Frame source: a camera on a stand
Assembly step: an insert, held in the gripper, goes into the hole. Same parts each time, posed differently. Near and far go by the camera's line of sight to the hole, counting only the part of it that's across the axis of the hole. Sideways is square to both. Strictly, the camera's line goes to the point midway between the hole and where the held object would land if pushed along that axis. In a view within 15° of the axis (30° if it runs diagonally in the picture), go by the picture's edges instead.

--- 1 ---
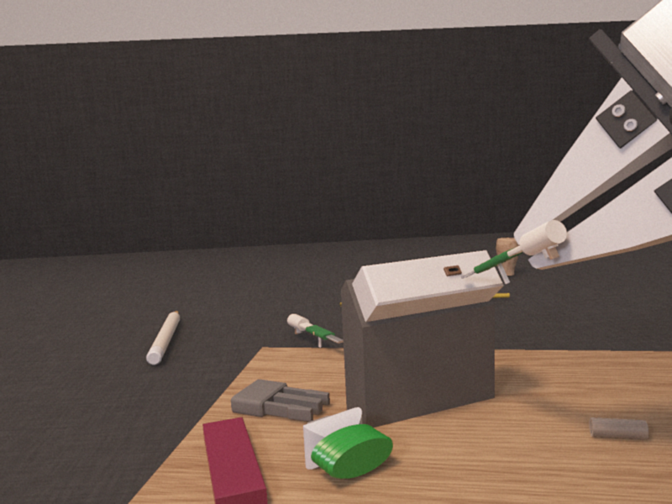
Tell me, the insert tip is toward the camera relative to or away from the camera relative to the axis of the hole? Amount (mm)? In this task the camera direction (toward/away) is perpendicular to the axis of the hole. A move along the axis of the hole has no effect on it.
toward, 0.4 mm

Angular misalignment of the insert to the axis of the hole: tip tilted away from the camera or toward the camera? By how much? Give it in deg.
away, 10 degrees

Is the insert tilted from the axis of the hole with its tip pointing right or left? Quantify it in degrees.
left, 13 degrees
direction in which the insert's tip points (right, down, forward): [-0.32, 0.30, 0.90]

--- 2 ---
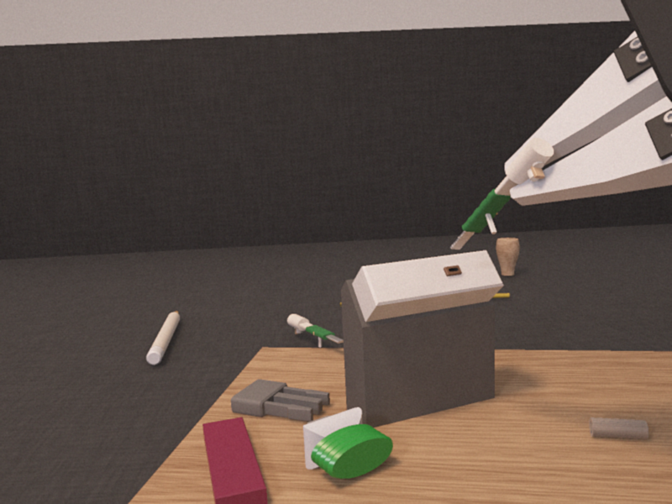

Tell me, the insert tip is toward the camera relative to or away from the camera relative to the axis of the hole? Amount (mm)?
toward, 8.5 mm

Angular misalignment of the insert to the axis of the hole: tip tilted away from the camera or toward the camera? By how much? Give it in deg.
toward, 3 degrees

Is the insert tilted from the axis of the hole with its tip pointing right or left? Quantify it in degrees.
left, 2 degrees
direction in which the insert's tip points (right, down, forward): [-0.31, 0.55, 0.78]

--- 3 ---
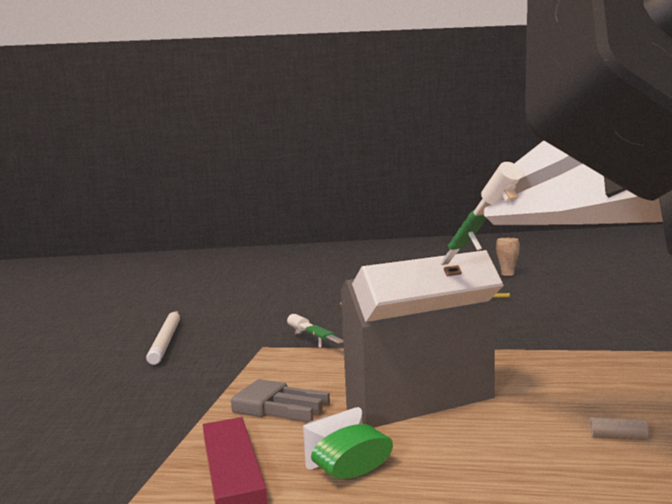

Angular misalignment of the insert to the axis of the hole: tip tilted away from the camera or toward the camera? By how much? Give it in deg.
toward, 1 degree

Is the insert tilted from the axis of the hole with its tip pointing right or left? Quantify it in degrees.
right, 1 degree
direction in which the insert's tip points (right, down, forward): [-0.25, 0.57, 0.78]

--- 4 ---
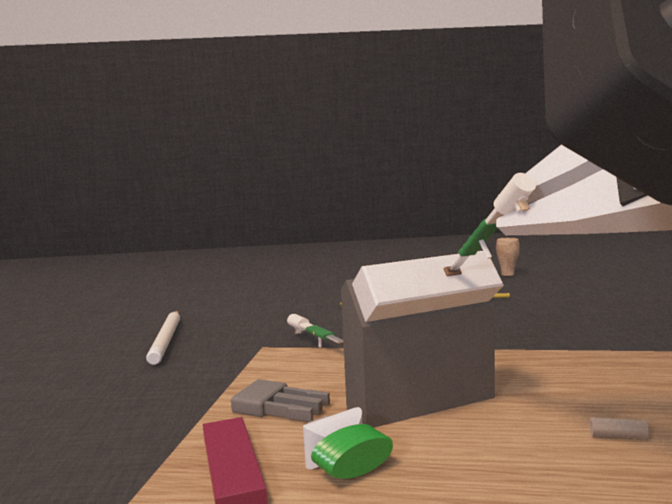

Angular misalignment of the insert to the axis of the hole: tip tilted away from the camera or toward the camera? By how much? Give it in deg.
0 degrees

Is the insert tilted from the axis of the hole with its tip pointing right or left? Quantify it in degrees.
0 degrees
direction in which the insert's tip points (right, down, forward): [-0.26, 0.54, 0.80]

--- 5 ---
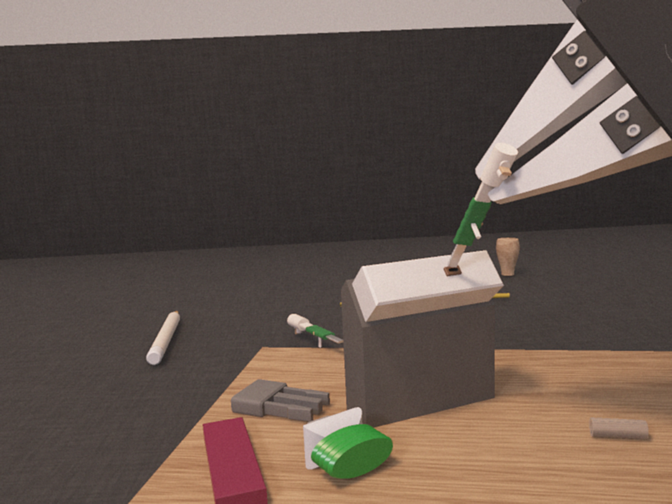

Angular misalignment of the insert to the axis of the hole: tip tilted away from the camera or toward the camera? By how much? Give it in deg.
toward, 11 degrees

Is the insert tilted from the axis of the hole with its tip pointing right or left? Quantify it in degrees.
right, 11 degrees
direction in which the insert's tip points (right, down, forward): [-0.21, 0.74, 0.63]

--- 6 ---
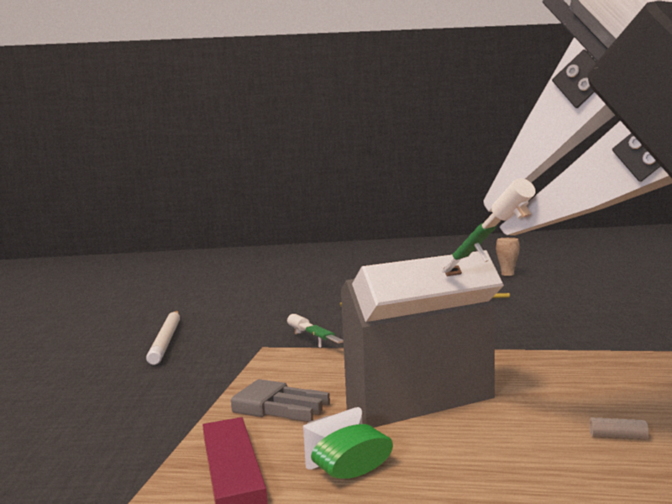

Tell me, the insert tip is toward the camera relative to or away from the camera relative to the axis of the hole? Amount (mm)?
toward, 5.6 mm

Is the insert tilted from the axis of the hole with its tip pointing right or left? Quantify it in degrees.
left, 3 degrees
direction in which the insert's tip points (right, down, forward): [-0.31, 0.52, 0.80]

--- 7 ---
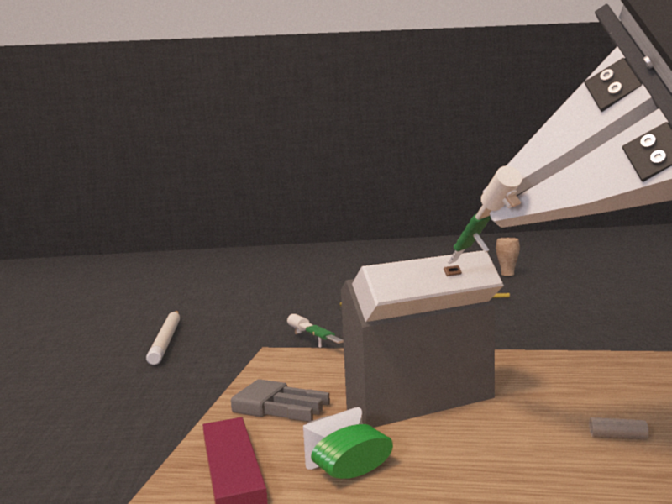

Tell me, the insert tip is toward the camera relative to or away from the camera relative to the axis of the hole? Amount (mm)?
toward, 7.2 mm

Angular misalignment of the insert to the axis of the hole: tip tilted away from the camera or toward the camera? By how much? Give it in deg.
away, 8 degrees

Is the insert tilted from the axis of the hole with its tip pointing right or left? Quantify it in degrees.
right, 3 degrees
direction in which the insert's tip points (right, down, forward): [-0.14, 0.49, 0.86]
